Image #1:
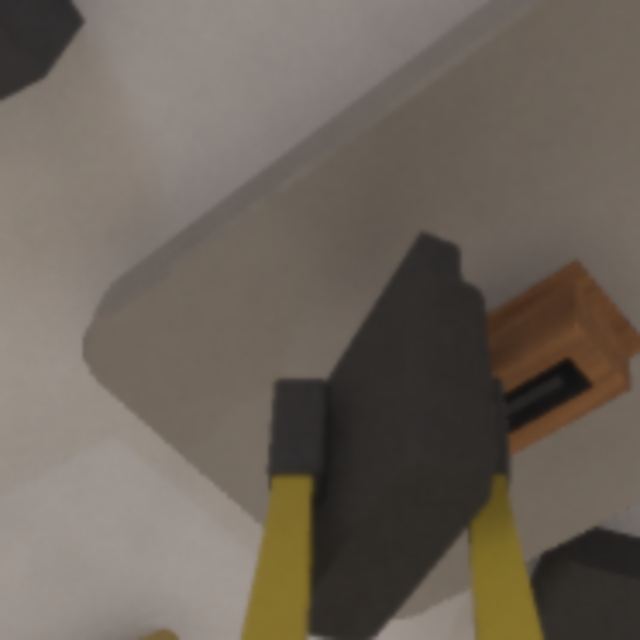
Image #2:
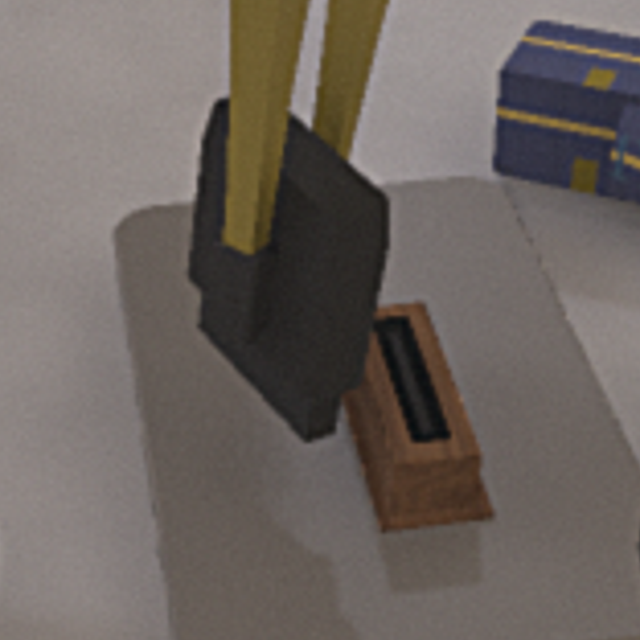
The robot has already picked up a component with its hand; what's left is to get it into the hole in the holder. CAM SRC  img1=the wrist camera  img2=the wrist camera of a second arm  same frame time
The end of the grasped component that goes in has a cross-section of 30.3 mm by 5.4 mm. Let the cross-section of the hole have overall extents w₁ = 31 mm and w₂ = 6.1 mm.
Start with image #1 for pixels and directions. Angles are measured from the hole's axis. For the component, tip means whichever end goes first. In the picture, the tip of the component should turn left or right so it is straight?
right

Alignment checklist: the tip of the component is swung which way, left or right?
left

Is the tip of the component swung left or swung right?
It's swung left.

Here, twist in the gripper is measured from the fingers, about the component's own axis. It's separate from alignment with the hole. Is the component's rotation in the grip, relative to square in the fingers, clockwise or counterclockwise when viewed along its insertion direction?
Clockwise

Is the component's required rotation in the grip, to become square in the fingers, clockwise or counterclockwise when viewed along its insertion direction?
Counterclockwise

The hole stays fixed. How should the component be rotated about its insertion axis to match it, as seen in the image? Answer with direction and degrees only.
clockwise 24 degrees

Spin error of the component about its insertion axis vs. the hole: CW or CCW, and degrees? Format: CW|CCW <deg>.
CCW 24

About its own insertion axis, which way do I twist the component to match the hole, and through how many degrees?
Clockwise, through 24 degrees.

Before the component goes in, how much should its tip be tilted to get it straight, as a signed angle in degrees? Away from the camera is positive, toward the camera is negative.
+7°

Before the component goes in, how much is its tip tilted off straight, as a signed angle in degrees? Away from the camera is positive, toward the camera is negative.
-7°

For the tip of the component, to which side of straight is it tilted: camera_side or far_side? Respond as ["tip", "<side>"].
["tip", "camera_side"]

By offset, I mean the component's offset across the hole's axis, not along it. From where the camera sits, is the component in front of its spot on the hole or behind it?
in front

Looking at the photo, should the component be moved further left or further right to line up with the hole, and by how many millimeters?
Further right, 14.5 mm

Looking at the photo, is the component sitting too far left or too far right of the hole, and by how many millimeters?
Too far left, 14.5 mm

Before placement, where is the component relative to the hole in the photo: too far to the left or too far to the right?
It's too far to the left.
